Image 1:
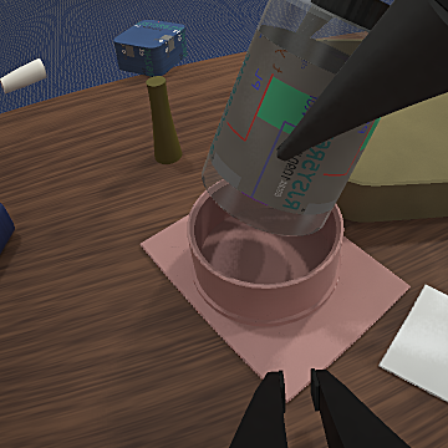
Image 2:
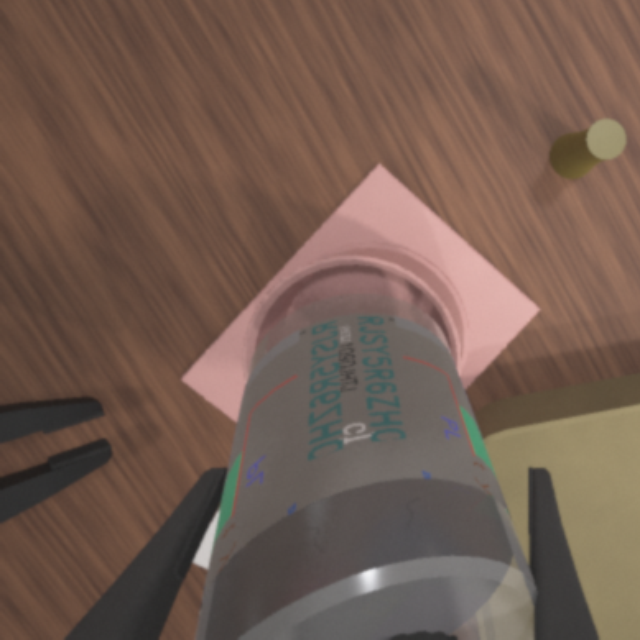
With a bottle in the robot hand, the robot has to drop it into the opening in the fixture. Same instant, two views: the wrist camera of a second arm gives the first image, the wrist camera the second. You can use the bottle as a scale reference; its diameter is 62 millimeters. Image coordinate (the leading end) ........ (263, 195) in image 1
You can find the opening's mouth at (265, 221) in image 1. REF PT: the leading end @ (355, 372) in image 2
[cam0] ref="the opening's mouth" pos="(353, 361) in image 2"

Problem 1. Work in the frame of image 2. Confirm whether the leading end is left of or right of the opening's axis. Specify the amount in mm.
Right, 4.0 mm

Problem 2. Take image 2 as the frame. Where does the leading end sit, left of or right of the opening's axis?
Right

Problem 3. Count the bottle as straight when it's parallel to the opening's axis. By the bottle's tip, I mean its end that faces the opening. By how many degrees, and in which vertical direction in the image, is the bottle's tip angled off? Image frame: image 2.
20° up

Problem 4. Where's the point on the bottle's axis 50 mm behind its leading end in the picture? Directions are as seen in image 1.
(307, 100)

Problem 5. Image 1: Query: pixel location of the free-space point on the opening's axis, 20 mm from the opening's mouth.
(264, 192)

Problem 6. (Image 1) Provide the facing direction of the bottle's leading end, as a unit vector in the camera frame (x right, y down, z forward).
[-0.39, 0.82, 0.41]

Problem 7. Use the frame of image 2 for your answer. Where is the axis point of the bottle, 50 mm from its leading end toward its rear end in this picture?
(366, 502)

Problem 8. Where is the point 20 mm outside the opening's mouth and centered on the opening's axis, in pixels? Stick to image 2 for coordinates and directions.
(337, 382)

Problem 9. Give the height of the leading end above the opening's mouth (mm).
13.8 mm

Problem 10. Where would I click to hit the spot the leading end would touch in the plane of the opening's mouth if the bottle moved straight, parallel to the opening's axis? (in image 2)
(365, 358)

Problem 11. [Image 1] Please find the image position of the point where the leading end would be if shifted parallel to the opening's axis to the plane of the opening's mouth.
(264, 215)
